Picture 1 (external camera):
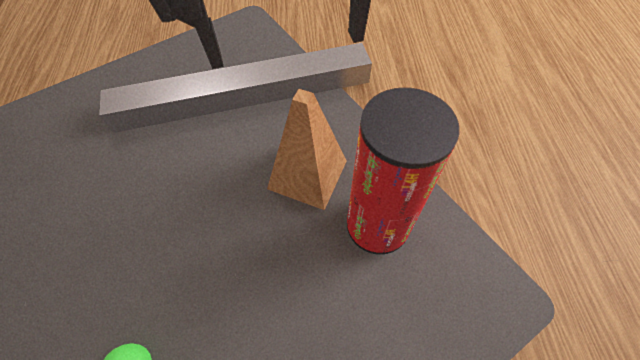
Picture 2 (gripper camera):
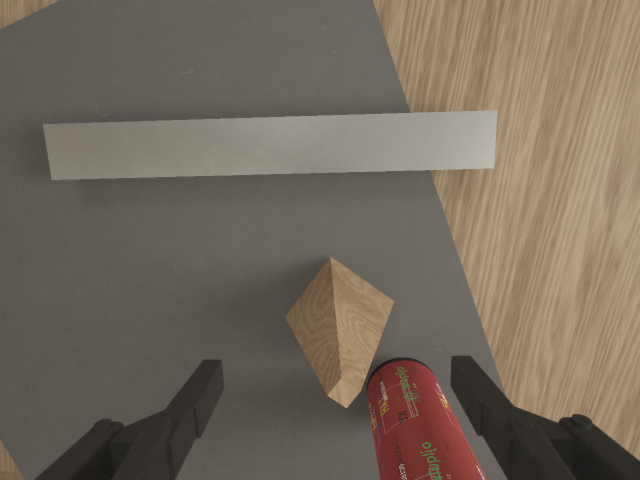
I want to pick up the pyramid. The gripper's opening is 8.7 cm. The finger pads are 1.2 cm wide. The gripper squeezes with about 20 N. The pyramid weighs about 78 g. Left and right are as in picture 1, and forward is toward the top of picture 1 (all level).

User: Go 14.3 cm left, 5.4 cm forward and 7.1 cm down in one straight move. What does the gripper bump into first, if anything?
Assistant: Nothing
